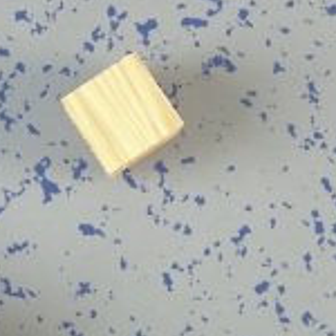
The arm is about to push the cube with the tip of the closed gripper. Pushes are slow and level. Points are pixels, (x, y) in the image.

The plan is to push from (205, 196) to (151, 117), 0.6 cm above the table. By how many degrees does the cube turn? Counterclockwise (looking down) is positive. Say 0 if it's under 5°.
28
